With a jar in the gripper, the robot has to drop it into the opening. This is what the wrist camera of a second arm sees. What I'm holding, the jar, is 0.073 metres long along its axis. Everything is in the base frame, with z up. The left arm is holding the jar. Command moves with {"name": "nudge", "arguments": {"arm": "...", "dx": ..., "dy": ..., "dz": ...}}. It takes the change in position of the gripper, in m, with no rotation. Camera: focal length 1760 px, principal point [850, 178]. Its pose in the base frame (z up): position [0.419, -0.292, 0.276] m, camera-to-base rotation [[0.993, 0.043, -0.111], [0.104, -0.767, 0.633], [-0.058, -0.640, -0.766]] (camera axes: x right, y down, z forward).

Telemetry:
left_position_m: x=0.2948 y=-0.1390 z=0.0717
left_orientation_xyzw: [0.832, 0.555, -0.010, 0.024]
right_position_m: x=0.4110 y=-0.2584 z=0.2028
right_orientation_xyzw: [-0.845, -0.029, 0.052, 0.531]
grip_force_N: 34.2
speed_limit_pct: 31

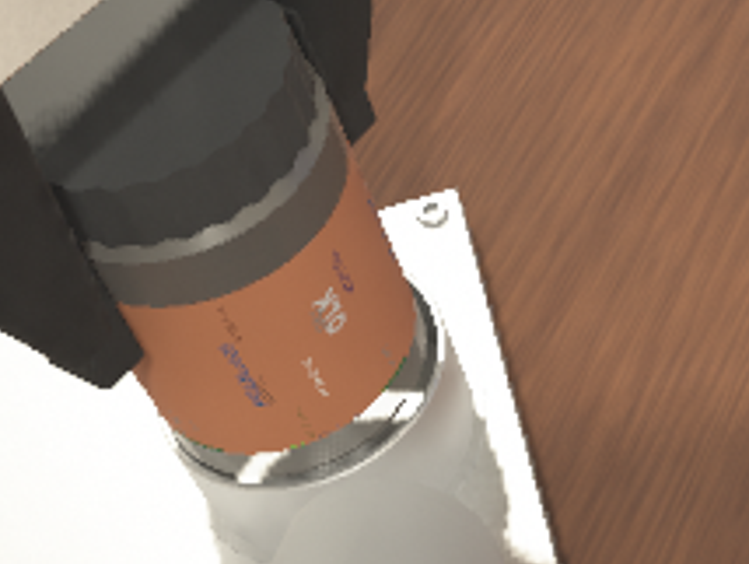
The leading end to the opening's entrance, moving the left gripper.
{"name": "nudge", "arguments": {"arm": "left", "dx": 0.0000, "dy": 0.0012, "dz": -0.0002}}
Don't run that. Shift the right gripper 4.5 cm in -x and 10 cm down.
{"name": "nudge", "arguments": {"arm": "right", "dx": -0.0450, "dy": 0.0000, "dz": -0.1000}}
